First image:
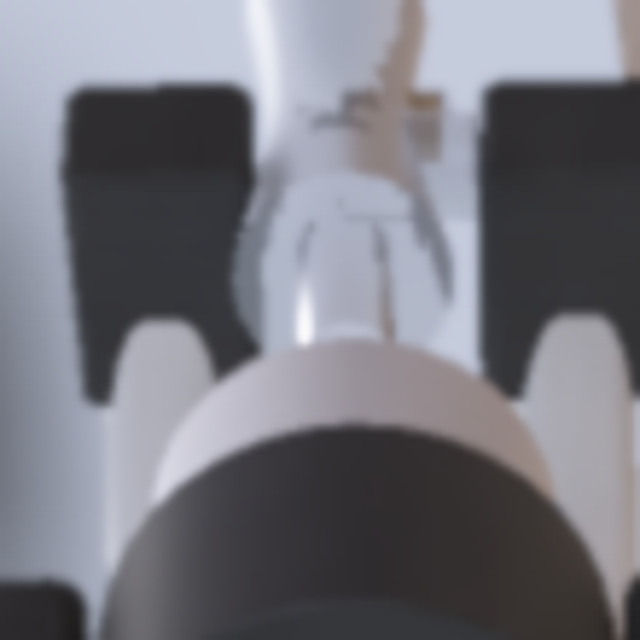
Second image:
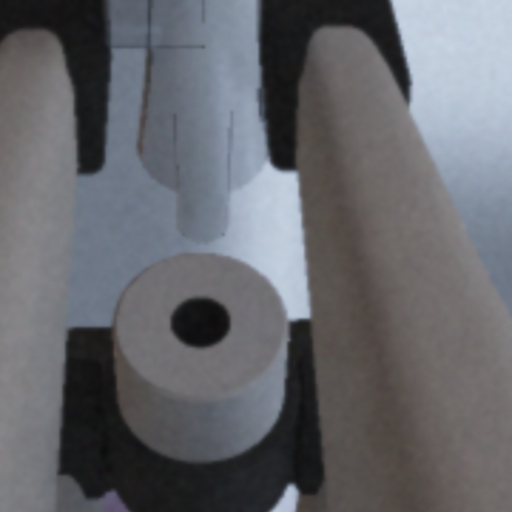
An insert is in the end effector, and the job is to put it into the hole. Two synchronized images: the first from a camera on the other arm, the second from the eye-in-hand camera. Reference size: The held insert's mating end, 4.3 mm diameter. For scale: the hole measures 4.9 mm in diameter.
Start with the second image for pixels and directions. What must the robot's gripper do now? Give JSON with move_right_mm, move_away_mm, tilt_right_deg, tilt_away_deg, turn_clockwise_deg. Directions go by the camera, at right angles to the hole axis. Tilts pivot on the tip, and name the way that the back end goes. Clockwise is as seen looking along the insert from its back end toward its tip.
{"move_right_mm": -0.2, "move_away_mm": 0.0, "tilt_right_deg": 0, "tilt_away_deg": 0, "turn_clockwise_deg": 0}
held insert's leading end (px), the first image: (347, 367)
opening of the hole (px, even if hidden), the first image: (355, 520)
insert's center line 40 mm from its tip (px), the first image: (337, 65)
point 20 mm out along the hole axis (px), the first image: (350, 316)
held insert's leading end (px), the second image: (202, 222)
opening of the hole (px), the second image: (200, 322)
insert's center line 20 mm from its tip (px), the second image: (204, 53)
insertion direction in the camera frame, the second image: [-0.01, 0.65, 0.76]
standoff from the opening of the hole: 14.6 mm
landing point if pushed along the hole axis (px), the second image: (202, 322)
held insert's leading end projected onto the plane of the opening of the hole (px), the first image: (350, 521)
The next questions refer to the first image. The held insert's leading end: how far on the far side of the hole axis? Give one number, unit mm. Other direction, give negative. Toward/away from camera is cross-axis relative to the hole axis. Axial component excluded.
0.0
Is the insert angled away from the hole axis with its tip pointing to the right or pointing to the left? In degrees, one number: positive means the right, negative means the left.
0
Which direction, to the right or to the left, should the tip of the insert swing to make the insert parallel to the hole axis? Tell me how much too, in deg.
0°
